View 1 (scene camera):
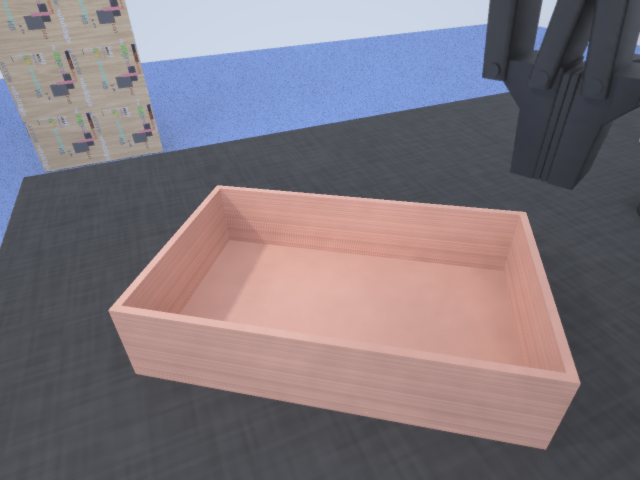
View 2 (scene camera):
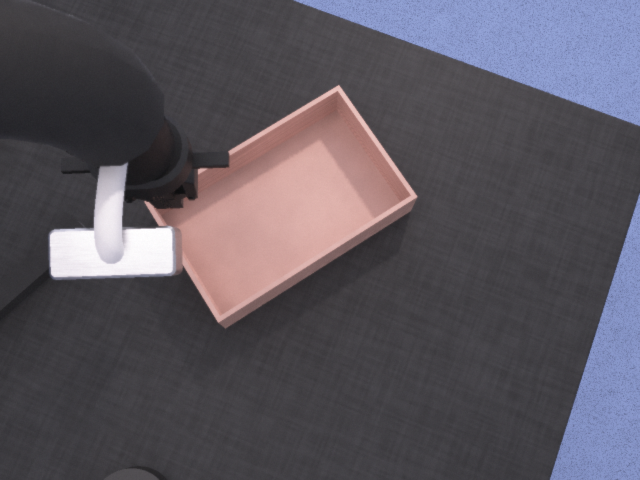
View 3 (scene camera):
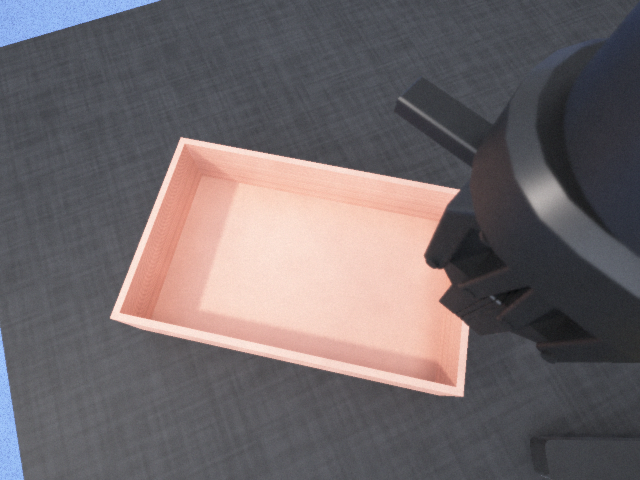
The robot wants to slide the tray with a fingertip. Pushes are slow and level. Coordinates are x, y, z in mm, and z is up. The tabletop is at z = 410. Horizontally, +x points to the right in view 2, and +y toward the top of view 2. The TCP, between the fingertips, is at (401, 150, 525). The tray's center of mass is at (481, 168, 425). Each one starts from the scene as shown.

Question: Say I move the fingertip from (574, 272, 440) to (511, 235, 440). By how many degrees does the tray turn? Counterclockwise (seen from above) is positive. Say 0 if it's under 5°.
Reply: 12

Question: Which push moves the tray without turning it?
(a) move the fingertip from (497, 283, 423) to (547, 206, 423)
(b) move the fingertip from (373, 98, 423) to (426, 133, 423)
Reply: (b)

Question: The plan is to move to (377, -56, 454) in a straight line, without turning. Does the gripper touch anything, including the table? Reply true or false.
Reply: false

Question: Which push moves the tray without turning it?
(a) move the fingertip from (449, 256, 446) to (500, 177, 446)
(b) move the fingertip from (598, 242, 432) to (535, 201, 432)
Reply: (b)
